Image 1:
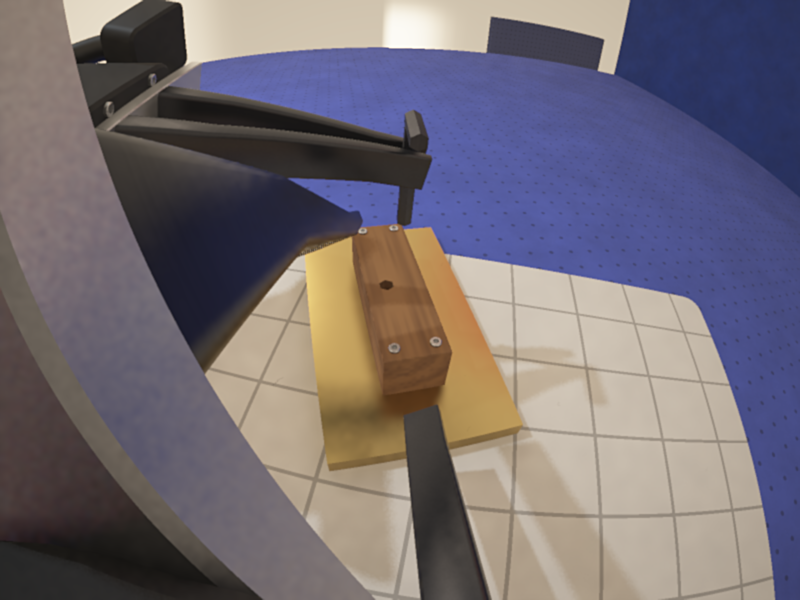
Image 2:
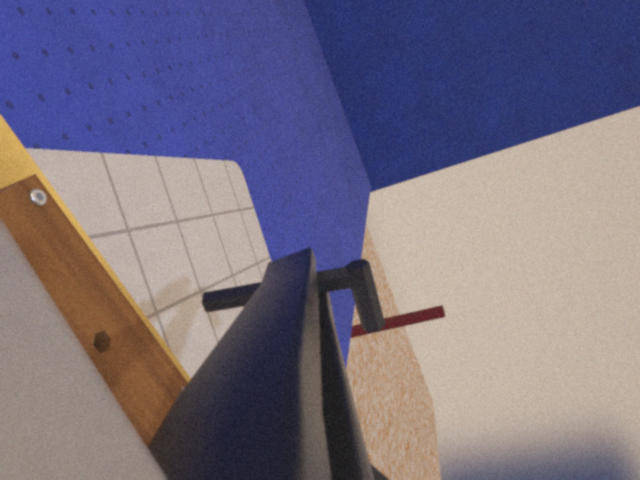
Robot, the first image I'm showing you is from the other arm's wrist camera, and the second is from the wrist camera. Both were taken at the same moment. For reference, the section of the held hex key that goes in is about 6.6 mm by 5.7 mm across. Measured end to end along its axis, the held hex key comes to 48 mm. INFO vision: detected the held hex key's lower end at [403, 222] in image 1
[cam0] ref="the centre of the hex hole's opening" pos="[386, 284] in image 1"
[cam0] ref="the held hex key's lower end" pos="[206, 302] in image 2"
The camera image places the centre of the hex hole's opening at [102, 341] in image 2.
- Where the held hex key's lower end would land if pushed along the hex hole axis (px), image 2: [113, 328]
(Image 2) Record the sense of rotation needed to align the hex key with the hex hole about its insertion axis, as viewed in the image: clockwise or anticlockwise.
anticlockwise
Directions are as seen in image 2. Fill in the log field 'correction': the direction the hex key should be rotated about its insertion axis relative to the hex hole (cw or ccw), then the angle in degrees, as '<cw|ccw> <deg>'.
ccw 8
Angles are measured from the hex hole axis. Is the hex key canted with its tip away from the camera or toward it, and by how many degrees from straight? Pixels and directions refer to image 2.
Tip toward the camera, 3°
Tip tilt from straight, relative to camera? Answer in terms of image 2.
3° toward the camera.
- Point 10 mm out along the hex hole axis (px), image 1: [387, 268]
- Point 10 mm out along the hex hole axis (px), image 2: [129, 334]
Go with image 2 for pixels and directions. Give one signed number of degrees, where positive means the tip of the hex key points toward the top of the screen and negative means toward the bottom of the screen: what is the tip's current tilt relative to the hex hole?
5
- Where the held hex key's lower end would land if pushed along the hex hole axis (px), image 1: [399, 283]
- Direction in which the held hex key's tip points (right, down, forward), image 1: [-0.07, 0.64, 0.76]
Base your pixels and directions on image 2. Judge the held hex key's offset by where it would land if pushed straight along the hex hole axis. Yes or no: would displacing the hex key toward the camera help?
Yes
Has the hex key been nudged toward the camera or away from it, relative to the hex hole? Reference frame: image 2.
Away from it
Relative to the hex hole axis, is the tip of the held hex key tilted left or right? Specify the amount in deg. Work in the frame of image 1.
Left, 1°
